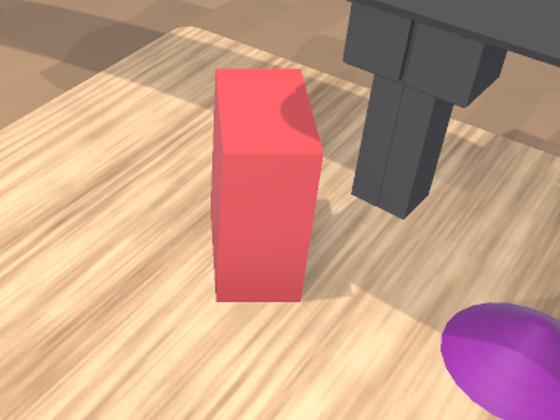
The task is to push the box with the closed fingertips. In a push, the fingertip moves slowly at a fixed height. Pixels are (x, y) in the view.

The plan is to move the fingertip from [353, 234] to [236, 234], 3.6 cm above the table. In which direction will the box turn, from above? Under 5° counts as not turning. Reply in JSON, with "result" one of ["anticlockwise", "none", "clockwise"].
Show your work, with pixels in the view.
In the view, it goes mostly left.
The center of mass is at [258, 185]. Projected to the push's height, it's at [257, 192].
The push's line passes below the center of mass.
Pushing left, below the center of mass, turns it clockwise.
Answer: {"result": "clockwise"}
